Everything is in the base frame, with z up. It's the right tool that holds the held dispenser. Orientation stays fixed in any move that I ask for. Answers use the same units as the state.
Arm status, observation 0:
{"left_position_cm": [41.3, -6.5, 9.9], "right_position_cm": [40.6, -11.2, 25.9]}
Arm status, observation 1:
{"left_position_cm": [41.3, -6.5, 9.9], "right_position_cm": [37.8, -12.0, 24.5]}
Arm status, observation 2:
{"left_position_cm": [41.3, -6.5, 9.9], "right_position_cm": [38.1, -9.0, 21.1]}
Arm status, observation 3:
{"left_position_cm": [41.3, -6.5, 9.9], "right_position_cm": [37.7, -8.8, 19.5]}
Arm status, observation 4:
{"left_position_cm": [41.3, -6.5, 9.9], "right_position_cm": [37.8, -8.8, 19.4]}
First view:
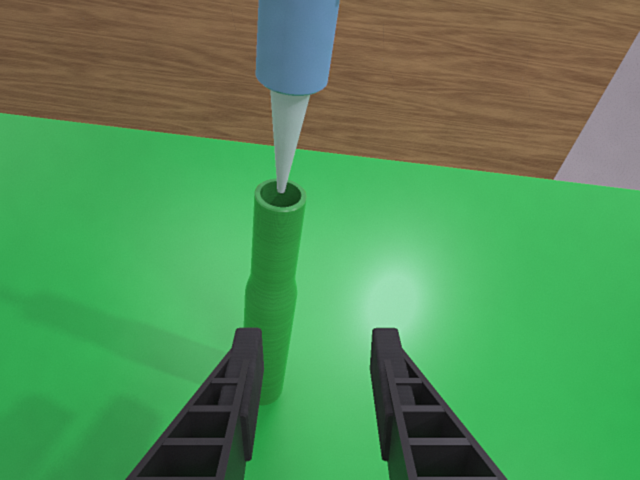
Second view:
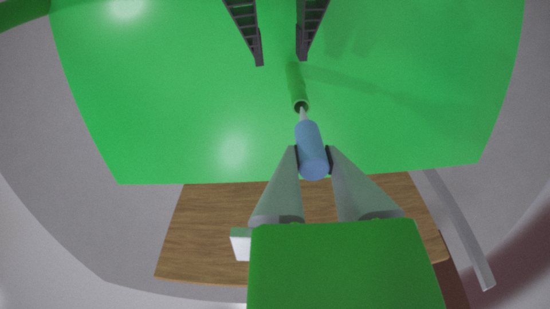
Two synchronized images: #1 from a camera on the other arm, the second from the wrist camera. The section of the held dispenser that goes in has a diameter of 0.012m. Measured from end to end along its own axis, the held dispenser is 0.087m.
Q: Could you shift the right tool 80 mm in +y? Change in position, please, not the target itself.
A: [0.0, 8.0, 0.0]
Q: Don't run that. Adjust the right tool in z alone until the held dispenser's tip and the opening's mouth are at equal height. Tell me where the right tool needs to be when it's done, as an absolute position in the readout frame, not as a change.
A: [37.8, -8.8, 19.2]
